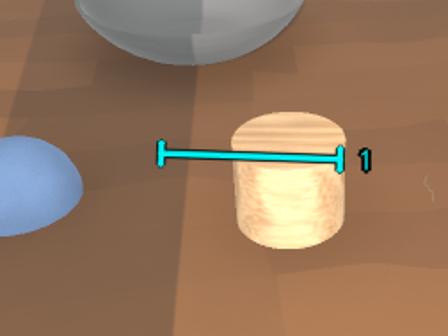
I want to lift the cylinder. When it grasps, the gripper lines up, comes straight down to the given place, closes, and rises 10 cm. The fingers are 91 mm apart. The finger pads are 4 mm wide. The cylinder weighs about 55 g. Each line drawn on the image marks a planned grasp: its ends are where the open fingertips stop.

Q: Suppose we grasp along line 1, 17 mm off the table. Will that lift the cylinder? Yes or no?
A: No
